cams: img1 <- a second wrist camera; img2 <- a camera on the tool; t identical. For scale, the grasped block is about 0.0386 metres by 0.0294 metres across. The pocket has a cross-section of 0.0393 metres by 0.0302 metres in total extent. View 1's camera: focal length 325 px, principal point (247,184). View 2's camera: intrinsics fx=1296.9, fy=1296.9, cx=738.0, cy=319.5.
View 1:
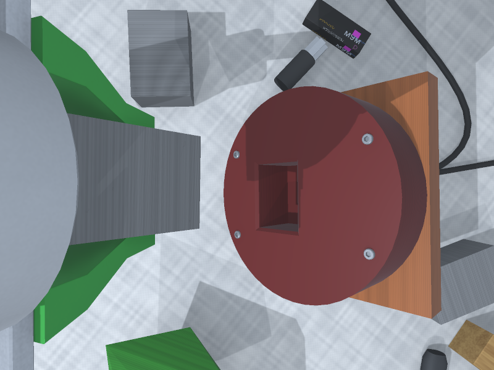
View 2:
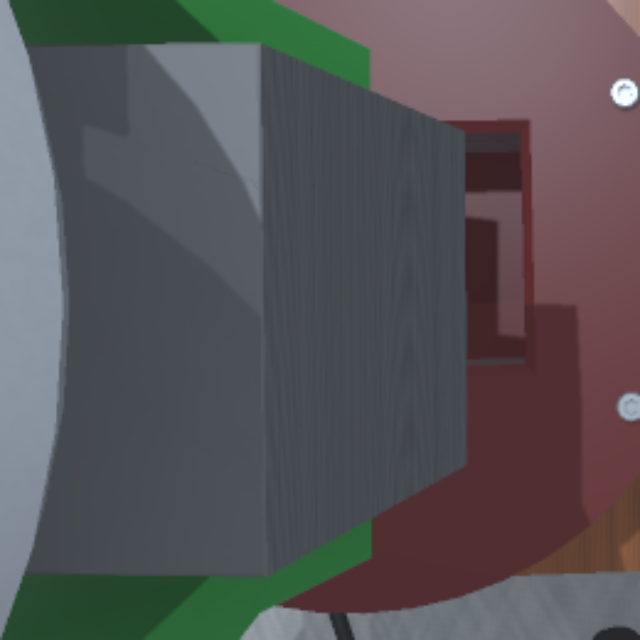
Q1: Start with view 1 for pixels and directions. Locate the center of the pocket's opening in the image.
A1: (275,196)

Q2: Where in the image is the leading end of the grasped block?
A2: (177,182)

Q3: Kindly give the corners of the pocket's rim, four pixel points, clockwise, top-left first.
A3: (256,164), (295,161), (296,232), (257,227)

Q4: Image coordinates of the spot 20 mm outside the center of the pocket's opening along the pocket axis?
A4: (250,197)

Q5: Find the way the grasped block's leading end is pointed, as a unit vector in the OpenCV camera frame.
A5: [0.62, 0.01, 0.78]

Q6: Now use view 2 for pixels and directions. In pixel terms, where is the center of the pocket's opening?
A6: (430,249)

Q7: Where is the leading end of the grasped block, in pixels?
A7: (341,298)

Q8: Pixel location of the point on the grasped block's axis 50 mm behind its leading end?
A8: (113,309)

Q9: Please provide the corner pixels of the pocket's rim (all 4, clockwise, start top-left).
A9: (335,132), (519,130), (524,364), (341,369)

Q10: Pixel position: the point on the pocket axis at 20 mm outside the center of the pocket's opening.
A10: (411,243)

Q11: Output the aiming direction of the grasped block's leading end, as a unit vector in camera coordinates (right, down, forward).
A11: [0.05, -0.03, 1.00]

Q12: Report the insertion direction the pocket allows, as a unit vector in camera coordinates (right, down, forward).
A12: [-0.09, -0.01, 1.00]

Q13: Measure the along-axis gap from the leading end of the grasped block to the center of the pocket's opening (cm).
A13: 6.61 cm

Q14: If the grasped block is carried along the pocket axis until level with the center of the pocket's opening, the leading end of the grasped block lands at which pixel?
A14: (427,300)

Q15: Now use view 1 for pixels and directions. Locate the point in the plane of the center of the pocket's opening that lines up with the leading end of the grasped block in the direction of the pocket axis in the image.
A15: (275,181)

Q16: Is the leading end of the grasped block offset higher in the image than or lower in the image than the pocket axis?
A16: Higher

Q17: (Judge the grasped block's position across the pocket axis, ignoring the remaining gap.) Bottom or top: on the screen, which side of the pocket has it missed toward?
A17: top

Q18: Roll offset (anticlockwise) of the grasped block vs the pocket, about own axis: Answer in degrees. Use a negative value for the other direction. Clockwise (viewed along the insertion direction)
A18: -1.2

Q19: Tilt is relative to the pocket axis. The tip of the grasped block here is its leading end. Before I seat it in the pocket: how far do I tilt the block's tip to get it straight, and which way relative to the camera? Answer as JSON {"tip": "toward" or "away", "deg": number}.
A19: {"tip": "toward", "deg": 7.7}

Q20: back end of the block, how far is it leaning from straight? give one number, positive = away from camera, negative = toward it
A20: -7.7°

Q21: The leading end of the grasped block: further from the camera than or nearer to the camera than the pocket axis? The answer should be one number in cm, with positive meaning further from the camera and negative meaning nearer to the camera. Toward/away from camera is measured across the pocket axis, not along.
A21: -0.08

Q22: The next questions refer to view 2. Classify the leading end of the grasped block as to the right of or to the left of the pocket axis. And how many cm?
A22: Left, 0.05 cm
